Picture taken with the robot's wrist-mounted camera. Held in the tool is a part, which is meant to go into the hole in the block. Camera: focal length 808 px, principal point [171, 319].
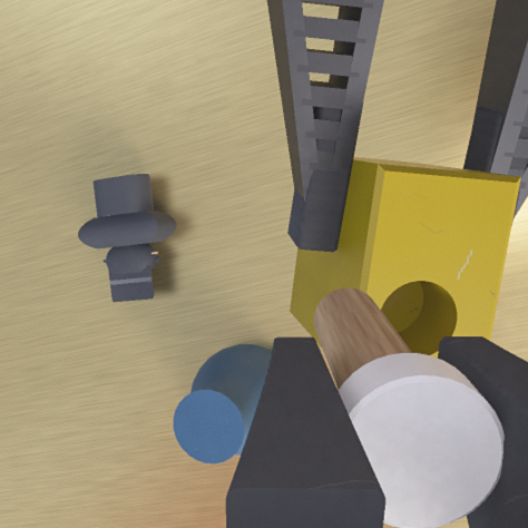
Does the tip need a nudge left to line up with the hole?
no

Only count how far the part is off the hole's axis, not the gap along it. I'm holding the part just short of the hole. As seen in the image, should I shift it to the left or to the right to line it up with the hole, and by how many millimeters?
To the right, 14.3 mm

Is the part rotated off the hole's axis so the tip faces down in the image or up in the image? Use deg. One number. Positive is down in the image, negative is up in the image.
-1

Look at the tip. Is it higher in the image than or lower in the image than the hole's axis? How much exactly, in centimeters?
higher, 0.19 cm

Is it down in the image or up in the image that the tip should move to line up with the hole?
down

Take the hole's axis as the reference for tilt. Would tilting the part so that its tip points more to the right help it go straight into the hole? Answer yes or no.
no

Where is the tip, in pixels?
[346, 319]

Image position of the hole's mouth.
[417, 320]

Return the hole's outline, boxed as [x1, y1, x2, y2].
[378, 280, 457, 358]

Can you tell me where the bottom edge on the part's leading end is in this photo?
[344, 350]

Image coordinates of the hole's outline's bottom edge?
[415, 358]

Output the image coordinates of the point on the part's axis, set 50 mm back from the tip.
[413, 442]

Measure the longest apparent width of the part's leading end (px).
66 px

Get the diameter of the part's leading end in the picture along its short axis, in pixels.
62 px

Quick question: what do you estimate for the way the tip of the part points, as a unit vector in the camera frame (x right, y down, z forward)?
[0.07, -0.25, 0.97]

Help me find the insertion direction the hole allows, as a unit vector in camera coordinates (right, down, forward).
[-0.06, -0.24, 0.97]

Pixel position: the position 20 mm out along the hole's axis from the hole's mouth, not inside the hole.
[466, 352]

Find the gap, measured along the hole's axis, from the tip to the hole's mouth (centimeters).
0.66 cm

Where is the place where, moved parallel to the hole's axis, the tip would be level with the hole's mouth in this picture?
[336, 310]
